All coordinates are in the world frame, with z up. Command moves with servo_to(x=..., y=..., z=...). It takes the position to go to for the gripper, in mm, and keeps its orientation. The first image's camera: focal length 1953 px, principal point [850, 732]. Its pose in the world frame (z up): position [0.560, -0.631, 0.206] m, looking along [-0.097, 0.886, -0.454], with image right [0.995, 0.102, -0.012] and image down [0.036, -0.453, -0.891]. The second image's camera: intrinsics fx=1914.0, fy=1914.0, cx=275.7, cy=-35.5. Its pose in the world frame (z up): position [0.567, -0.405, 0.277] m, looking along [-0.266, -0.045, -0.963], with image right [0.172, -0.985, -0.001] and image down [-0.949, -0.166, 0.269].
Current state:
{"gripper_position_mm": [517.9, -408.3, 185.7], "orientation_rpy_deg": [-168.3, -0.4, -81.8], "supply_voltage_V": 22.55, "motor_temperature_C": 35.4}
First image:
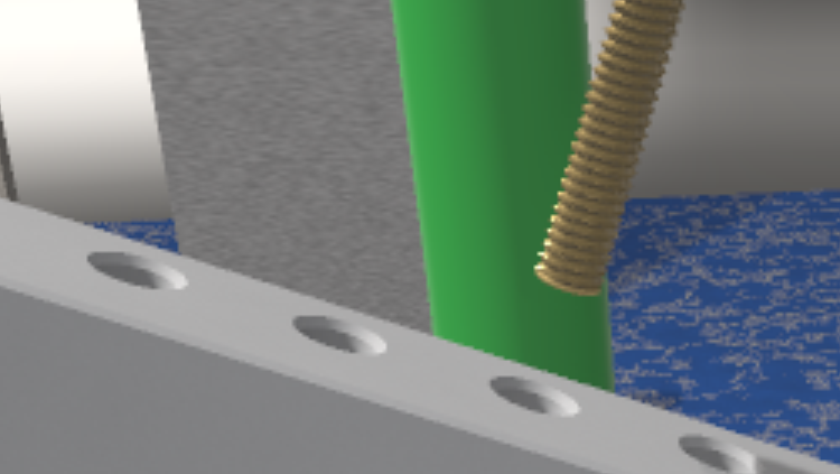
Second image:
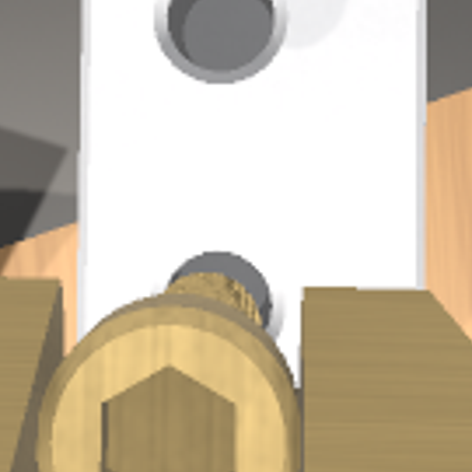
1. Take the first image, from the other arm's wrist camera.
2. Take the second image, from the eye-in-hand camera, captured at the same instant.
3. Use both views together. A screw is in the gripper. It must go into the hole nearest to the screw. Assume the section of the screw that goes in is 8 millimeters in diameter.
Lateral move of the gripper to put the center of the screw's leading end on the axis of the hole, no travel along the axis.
servo_to(x=517.9, y=-408.7, z=185.7)
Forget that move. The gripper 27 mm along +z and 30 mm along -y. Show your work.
Now at [517.9, -408.3, 185.7]
Move by [0.0, -30.0, 27.0]
x: 517.9 + 0.0 = 517.9
y: -408.3 - 30.0 = -438.3
z: 185.7 + 27.0 = 212.7
=> servo_to(x=517.9, y=-438.3, z=212.7)
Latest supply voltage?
22.55 V
